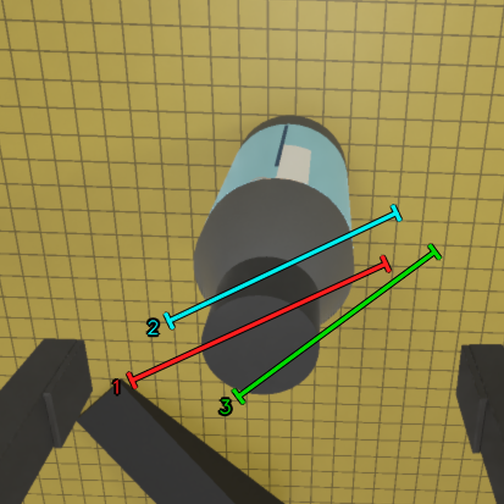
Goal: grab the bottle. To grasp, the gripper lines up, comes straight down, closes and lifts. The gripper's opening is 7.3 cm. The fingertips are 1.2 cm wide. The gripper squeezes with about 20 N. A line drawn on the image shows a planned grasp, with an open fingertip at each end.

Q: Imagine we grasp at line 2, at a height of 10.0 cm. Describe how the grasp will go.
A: It's held firmly, and lifts cleanly.
